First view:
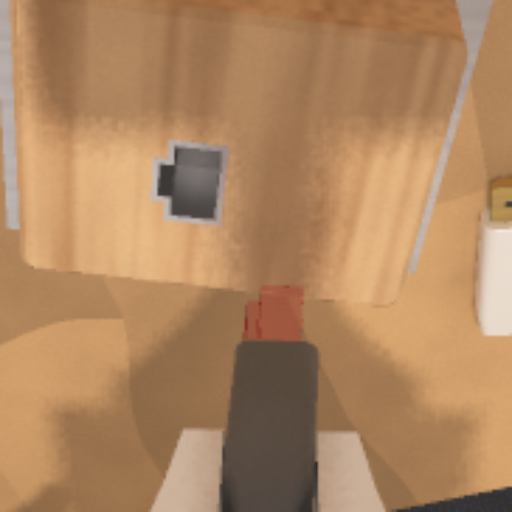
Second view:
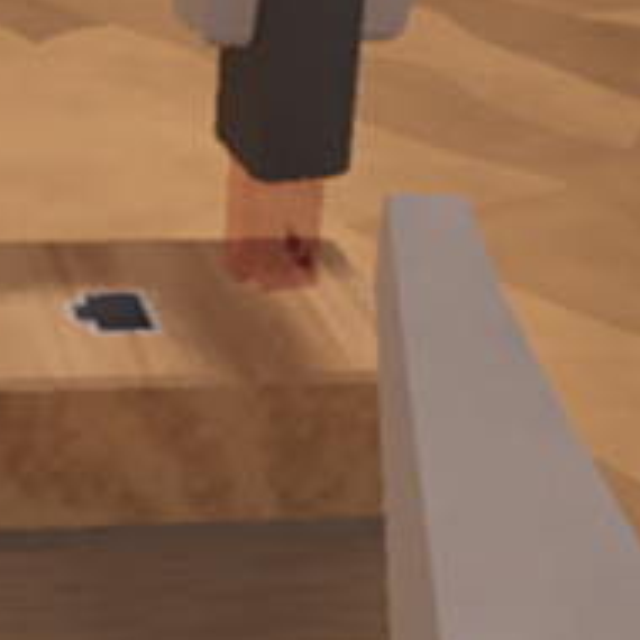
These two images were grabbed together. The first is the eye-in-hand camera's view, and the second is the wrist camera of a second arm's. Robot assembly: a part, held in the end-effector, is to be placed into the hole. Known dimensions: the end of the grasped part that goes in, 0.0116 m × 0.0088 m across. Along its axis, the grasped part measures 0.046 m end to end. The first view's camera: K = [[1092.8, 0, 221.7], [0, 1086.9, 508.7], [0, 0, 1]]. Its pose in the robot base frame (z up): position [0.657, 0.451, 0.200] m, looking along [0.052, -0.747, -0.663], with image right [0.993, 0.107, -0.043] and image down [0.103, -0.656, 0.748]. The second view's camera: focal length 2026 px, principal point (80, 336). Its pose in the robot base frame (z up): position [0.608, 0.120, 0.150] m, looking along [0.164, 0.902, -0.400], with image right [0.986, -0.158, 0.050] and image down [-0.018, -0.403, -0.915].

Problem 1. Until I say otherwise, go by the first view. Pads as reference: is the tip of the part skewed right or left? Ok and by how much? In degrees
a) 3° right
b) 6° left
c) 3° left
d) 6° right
a

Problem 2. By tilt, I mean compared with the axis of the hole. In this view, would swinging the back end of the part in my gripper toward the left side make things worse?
Yes

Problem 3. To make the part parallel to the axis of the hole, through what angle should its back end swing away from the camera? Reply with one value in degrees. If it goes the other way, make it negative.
-3

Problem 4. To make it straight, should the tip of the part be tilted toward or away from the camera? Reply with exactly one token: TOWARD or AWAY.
AWAY

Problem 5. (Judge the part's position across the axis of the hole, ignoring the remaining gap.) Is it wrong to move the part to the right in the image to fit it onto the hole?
Yes

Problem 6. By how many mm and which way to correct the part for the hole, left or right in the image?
14.8 mm left

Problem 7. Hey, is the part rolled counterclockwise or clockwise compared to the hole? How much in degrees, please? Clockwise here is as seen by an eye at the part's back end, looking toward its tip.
7° counterclockwise

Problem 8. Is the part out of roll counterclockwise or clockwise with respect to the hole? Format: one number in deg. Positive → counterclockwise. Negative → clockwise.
+7

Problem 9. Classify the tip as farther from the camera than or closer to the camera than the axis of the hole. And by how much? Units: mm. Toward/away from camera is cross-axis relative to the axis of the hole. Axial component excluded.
15.4 mm farther
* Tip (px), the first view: (281, 313)
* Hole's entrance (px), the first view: (195, 184)
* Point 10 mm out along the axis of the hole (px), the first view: (191, 220)
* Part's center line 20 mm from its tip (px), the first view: (274, 402)
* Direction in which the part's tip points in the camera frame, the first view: [0.09, -0.78, 0.62]
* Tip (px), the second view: (272, 270)
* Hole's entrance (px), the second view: (118, 312)
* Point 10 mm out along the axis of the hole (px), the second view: (123, 239)
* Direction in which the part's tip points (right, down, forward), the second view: [-0.02, 0.89, 0.46]
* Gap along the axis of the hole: 11.4 mm
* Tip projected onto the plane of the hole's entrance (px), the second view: (264, 355)
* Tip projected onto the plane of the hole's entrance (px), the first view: (282, 270)
